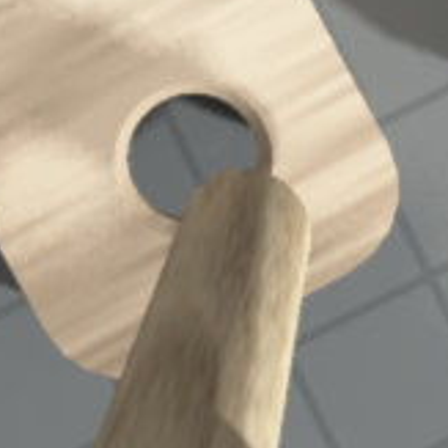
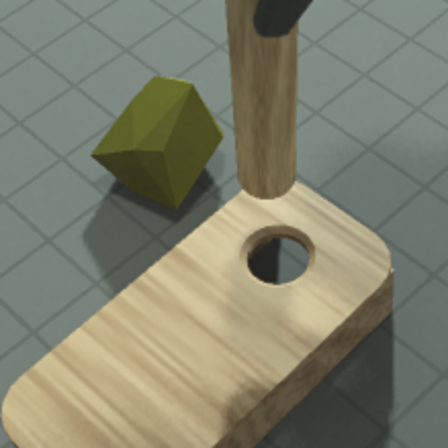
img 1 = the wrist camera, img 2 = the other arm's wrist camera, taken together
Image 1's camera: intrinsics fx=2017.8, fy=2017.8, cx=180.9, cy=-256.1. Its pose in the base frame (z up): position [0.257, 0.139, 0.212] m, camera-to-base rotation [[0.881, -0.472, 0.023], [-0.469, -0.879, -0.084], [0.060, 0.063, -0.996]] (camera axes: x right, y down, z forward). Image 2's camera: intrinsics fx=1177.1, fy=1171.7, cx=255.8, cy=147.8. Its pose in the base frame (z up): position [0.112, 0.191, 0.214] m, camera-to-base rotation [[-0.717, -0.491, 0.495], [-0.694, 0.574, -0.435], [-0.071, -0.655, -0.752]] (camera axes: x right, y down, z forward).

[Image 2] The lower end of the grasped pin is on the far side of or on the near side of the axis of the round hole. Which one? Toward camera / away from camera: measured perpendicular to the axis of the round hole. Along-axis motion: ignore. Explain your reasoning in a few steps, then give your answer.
Image 2: tip at x=266, y=176, round hole at x=277, y=255
Image 1: tip at x=246, y=229, round hole at x=193, y=161
Let g be the gap along the axis, d the offset away from image 2's camera, and s the offset to the right in image 2
s ≈ -0.7 mm
In image 2 it looks 18.5 mm out along the axis: 0.59 g + 0.81 d = 18.5
In image 1 it looks 3.7 mm across the axis (right is positive): 0.89 d - 0.46 s = 3.7
Solving: g = 26.1 mm, d = 3.8 mm
=> far side
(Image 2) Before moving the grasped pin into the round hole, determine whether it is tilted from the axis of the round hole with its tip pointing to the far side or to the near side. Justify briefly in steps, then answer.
Tip at x=266, y=176
50 mm back along its center line: x=263, y=49
If it were straight, that would be at x=251, y=19
The difference has a component of 28.7 px to the near side
At about 3.43 px/mm, that's 28.7 / 3.43 = 8.4 mm
Its back end leans asin(8.4 / 50) = 10° that way, so its tip points to the far side
=> far side
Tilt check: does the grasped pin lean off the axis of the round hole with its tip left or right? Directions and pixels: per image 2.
left
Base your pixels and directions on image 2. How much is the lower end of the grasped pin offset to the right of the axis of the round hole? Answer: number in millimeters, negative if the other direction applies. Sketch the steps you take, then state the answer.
Tip at x=266, y=176, round hole at x=277, y=255
Gap along the axis ≈ 26.3 mm
Pushed straight in, it lands at x=273, y=243
Its miss has a component of 2.9 px left
Scale that way ≈ 4.0 px/mm
Offset = 2.9 / 4.0 = 0.7 mm
=> -0.7
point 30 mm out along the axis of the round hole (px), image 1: x=212, y=239
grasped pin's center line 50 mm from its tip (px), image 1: x=197, y=412
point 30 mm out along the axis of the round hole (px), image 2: x=270, y=178
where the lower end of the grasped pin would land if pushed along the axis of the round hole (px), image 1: x=226, y=162
